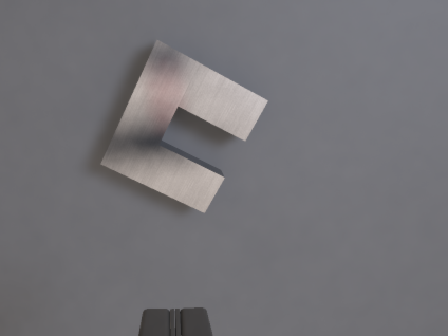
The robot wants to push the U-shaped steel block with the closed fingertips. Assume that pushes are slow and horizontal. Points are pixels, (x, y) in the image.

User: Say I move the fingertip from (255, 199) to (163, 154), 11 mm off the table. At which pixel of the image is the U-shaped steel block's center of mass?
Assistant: (177, 128)

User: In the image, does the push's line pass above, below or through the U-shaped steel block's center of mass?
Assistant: Below it

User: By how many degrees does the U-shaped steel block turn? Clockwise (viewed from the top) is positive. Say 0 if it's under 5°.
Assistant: 33
